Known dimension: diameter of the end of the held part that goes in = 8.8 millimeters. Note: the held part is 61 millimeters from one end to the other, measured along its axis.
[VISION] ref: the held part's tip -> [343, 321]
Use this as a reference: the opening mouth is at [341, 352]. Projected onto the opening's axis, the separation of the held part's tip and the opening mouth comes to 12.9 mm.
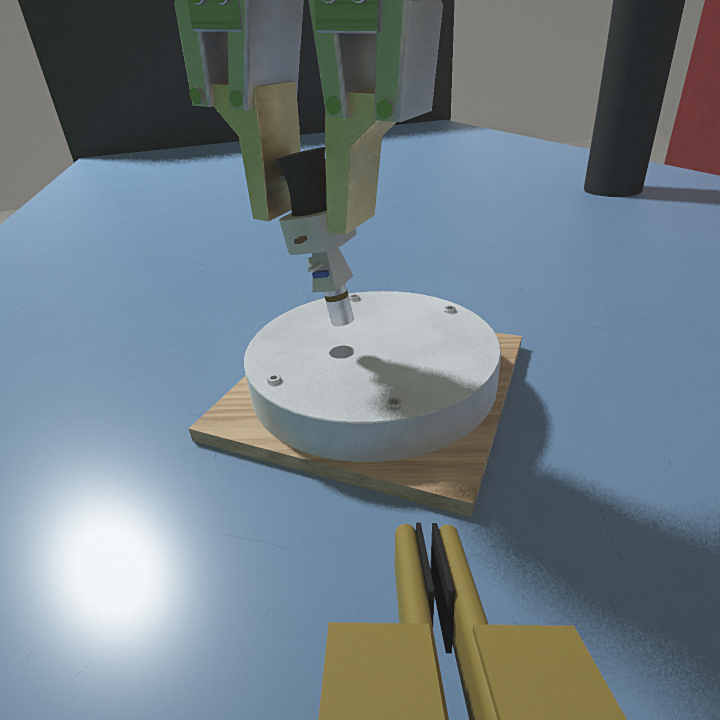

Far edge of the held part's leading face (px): [342, 317]
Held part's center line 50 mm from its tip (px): [309, 187]
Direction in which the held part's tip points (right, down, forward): [0.21, 0.87, 0.45]
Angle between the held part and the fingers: 14°
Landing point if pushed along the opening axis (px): [345, 350]
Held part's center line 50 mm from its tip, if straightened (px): [330, 185]
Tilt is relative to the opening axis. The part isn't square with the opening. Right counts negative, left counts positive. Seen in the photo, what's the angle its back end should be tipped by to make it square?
-8°
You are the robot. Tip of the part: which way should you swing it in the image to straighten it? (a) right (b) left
b
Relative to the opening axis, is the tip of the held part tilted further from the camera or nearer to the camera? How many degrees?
Nearer, 5°
